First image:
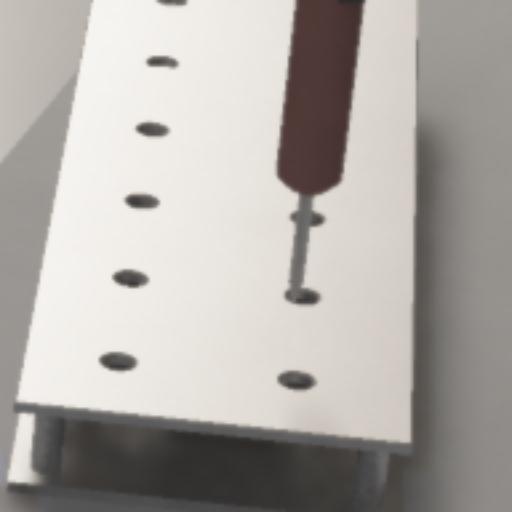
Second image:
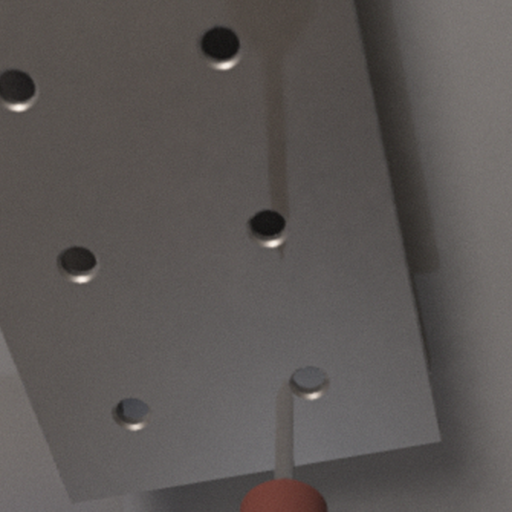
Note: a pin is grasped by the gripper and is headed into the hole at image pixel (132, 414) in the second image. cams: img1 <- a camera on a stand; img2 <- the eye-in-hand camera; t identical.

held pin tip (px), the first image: [293, 302]
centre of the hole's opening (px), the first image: [118, 361]
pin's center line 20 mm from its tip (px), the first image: [307, 189]
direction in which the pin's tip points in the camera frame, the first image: [-0.05, 0.86, 0.51]
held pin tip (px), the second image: [284, 380]
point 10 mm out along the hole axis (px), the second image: [121, 464]
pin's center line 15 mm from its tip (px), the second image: [284, 462]
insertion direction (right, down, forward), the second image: [0.00, -0.37, 0.93]
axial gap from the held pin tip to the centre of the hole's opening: 9 mm
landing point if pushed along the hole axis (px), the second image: [285, 337]
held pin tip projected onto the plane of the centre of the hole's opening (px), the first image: [287, 351]
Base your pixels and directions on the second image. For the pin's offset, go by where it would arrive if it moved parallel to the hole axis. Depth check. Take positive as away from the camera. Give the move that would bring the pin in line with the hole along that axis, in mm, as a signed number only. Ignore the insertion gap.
+18
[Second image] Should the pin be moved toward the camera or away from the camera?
away from the camera
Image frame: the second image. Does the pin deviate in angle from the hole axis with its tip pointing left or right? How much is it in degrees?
0°
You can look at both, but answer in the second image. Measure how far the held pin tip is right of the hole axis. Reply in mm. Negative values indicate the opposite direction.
22
